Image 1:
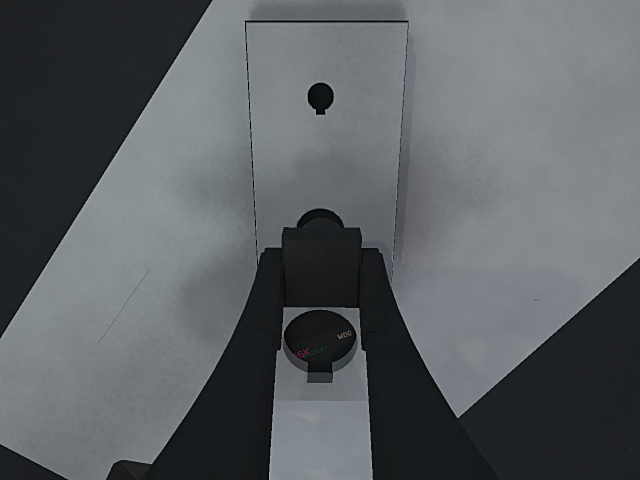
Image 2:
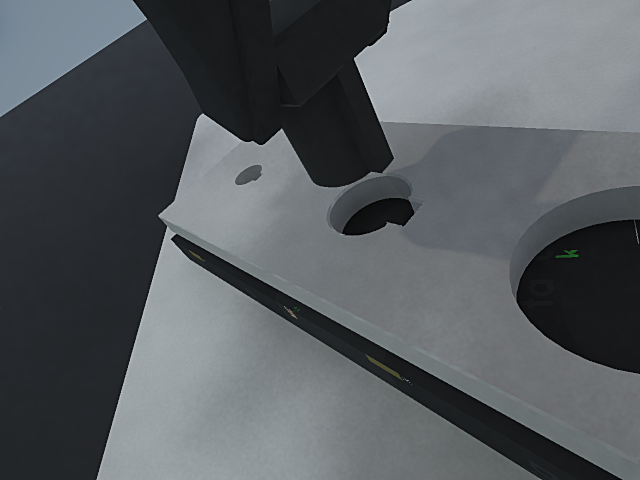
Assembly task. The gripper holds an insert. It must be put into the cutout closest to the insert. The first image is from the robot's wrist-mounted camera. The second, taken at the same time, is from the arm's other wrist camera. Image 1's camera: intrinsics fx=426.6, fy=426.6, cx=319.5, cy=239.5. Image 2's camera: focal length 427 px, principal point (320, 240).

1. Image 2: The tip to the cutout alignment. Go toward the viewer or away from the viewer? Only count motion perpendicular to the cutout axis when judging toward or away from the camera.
Toward
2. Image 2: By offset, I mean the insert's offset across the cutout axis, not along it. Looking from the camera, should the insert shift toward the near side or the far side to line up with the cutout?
Near side
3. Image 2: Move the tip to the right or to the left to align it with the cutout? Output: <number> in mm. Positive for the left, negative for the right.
-0.1
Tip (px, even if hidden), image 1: (321, 238)
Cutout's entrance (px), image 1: (320, 232)
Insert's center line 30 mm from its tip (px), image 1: (321, 271)
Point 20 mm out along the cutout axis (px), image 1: (320, 250)
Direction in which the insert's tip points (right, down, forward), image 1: [0.01, -0.34, 0.94]
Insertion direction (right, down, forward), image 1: [0.00, -0.34, 0.94]
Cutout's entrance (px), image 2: (368, 202)
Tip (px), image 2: (348, 164)
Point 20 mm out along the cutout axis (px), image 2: (332, 129)
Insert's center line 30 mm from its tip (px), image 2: (282, 28)
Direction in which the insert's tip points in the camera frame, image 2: [0.42, 0.68, 0.60]
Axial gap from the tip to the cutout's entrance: 10.4 mm
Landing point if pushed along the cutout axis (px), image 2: (366, 200)
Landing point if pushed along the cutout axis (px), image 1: (321, 230)
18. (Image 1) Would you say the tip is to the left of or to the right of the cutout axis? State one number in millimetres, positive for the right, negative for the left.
+0.6
